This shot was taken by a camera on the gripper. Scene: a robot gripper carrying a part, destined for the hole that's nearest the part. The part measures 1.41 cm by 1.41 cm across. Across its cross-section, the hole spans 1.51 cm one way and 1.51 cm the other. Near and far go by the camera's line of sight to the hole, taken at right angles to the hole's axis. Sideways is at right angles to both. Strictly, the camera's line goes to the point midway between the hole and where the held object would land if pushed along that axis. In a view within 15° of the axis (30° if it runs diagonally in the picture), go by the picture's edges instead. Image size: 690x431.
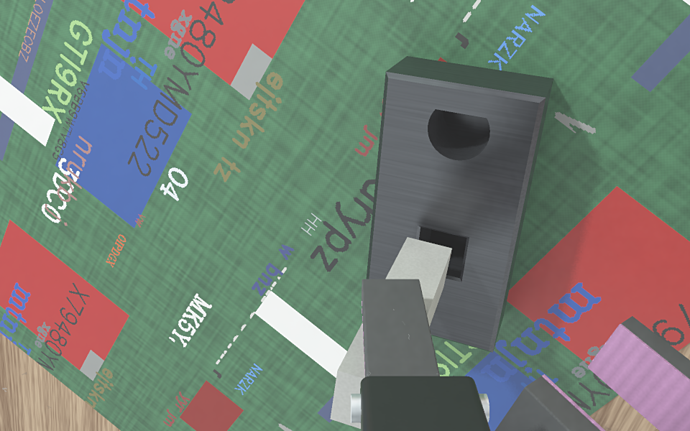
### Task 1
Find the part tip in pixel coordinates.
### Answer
(425, 262)

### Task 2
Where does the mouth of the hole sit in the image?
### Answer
(439, 254)

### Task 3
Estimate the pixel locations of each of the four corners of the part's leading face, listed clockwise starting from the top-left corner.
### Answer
(407, 237), (452, 248), (443, 287), (400, 275)

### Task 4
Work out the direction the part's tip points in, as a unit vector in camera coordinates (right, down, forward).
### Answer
[0.30, -0.39, 0.87]

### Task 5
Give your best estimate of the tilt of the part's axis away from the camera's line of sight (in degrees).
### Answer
30°

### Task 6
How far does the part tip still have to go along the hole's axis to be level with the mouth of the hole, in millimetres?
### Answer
7.5 mm

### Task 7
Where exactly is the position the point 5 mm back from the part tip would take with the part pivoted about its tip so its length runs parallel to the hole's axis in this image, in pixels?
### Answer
(421, 270)

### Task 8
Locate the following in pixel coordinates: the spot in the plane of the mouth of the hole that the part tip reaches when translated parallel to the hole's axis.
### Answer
(431, 251)

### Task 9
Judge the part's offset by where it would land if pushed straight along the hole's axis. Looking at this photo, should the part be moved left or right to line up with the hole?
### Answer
It should be moved right.

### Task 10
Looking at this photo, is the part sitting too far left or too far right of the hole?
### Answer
It's sitting too far left.

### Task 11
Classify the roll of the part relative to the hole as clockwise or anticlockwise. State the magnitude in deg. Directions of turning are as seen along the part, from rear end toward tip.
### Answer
clockwise, 3°

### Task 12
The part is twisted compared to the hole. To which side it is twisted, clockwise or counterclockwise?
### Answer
Clockwise

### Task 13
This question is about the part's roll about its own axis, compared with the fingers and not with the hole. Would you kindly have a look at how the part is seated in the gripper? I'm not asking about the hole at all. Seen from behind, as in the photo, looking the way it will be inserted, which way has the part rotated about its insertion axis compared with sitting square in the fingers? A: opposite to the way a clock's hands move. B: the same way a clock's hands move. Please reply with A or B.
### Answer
B
